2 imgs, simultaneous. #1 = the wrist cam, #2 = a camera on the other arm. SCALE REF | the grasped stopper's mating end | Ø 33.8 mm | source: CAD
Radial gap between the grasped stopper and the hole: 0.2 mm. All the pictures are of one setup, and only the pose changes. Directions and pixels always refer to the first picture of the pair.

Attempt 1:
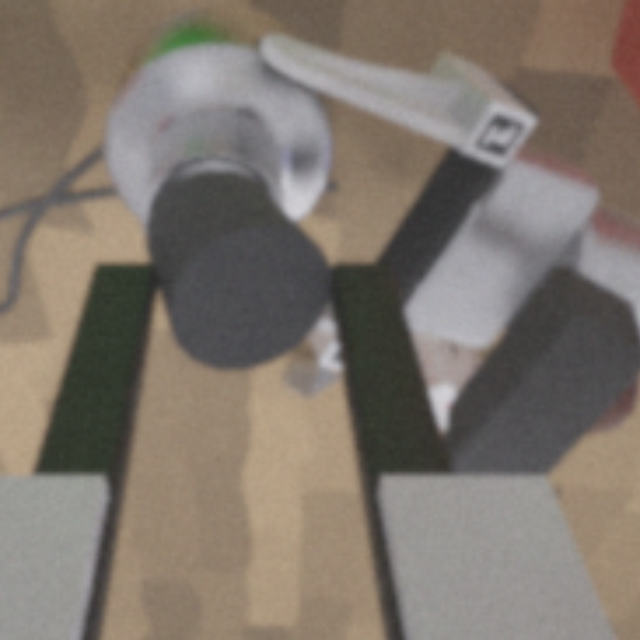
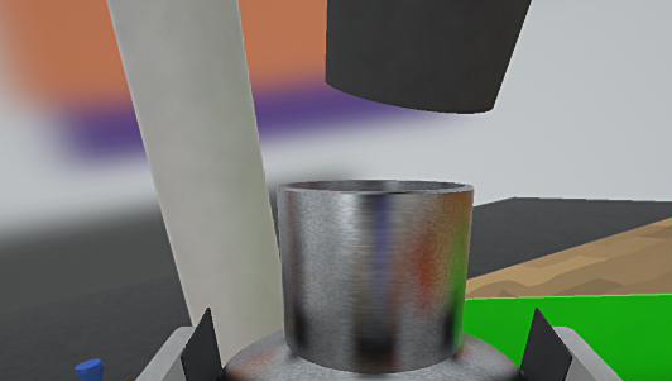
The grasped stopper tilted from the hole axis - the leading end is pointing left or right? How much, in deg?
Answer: 19° left
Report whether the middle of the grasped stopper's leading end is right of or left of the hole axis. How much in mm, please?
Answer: 1 mm left
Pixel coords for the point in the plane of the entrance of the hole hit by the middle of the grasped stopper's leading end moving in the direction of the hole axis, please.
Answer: [212, 197]

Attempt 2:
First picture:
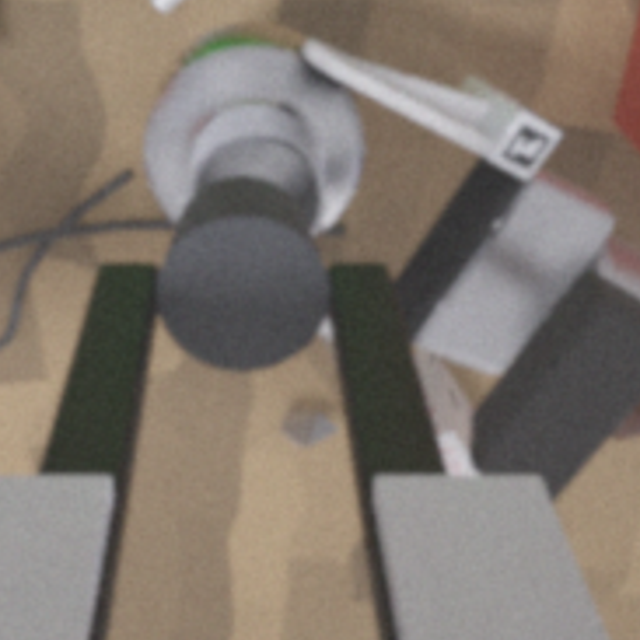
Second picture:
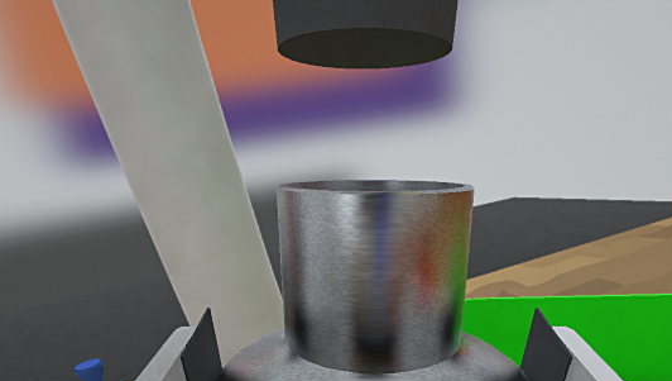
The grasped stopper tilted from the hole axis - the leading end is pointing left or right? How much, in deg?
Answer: 0°
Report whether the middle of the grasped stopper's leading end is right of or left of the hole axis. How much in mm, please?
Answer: 4 mm left
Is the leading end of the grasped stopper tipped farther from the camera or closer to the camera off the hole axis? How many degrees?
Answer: 0°
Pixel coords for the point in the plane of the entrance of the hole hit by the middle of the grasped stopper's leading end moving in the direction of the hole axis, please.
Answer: [241, 203]

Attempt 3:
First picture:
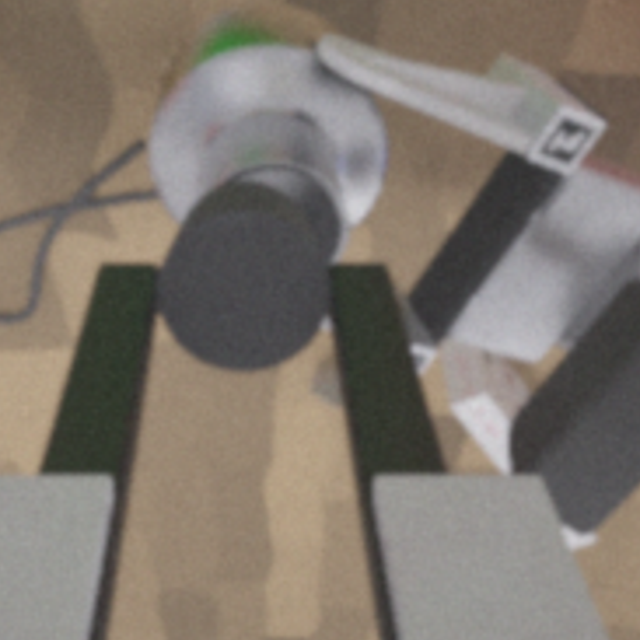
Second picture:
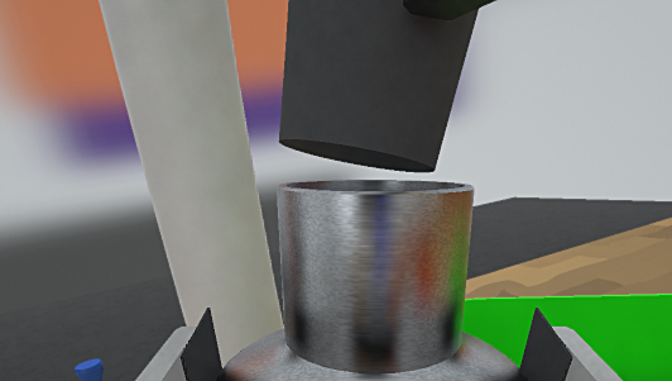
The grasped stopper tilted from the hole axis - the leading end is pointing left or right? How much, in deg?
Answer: 1° right
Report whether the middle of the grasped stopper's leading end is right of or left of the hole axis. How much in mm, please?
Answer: 7 mm left
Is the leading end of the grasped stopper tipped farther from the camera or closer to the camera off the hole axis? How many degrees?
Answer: 12° farther
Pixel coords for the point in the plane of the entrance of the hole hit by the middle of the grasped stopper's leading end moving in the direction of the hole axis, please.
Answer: [245, 234]

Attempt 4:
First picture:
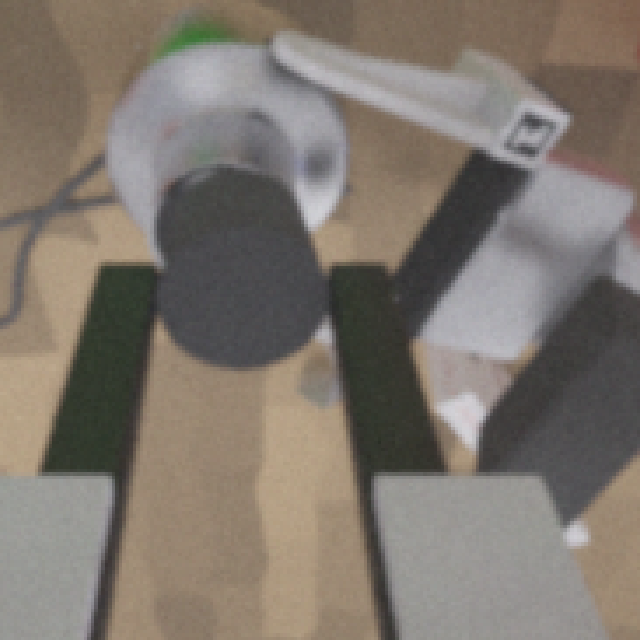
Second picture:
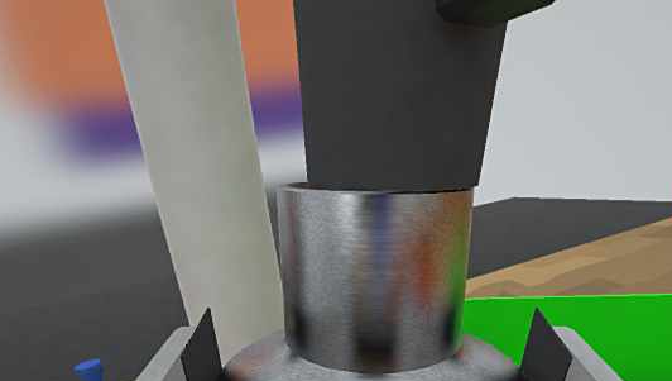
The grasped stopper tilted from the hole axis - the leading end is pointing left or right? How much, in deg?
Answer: 2° left
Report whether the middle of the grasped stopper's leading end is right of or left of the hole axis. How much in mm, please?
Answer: 3 mm right
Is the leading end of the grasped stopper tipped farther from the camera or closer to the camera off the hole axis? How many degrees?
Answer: 0°
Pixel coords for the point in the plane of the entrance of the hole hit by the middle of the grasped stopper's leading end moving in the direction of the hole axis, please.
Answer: [238, 227]

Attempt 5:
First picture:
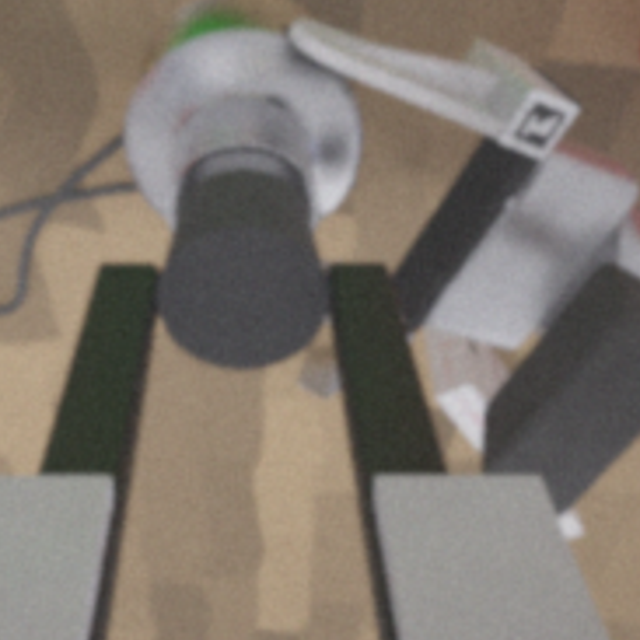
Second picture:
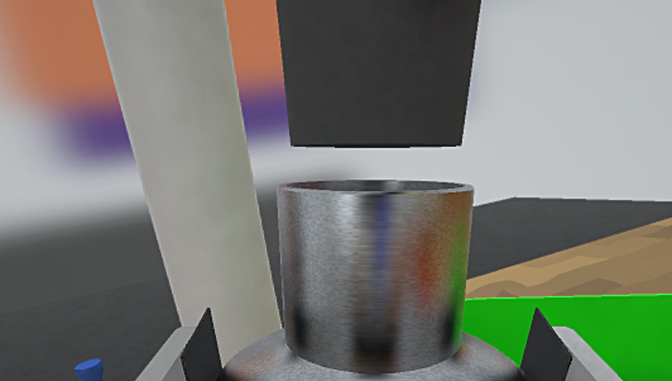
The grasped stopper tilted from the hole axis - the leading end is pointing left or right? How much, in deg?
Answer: 0°
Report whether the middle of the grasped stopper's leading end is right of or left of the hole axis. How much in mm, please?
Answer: 0 mm
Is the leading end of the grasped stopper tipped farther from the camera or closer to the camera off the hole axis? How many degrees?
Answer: 0°
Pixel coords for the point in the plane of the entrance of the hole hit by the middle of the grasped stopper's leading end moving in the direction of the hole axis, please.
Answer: [243, 214]
